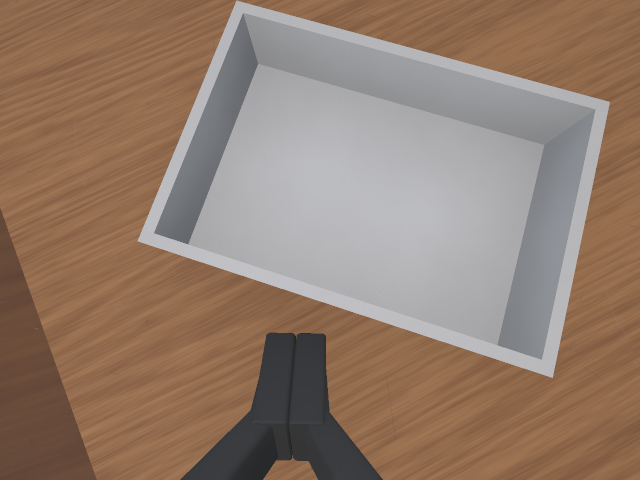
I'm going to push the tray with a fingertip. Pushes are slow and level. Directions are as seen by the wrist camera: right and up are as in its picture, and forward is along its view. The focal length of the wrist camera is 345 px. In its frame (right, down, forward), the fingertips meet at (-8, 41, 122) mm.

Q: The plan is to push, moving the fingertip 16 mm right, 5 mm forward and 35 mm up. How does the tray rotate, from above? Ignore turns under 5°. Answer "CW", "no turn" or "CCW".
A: no turn

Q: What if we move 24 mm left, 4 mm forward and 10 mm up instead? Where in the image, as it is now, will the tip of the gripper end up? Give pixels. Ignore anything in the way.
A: (233, 324)
